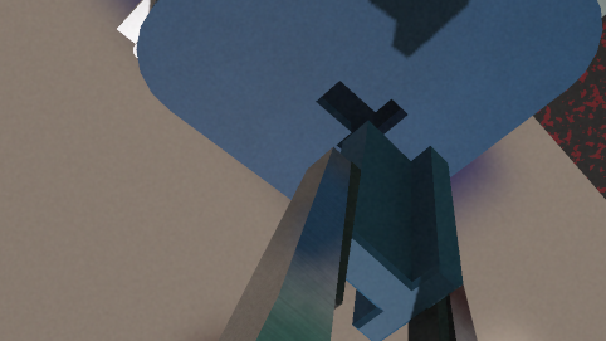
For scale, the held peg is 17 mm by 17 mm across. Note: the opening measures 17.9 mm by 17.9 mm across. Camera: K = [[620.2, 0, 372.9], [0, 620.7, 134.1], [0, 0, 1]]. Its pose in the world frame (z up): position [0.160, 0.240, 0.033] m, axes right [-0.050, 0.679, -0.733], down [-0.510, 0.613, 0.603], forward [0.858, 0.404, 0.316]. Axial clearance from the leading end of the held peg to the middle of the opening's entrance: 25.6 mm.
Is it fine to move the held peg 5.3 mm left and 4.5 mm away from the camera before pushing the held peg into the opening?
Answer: Not yet. Tilt the held peg's rear end 7 degrees right and 8 degrees away from the camera, pivoting on its tip. Then make that move, and guide it straight in.

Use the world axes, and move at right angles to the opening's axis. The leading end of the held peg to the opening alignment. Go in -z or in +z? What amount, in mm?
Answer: +z, 7.0 mm

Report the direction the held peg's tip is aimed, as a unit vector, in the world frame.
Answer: [0.99, 0.14, -0.01]

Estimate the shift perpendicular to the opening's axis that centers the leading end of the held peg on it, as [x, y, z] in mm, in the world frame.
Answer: [0.0, 0.5, 7.0]
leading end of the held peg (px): [386, 158]
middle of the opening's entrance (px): [354, 114]
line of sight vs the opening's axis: 31 degrees
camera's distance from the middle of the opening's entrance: 14.5 cm
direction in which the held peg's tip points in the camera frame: [0.05, -0.43, 0.90]
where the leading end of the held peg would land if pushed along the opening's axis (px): [375, 95]
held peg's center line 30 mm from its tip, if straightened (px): [405, 268]
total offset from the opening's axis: 7.0 mm
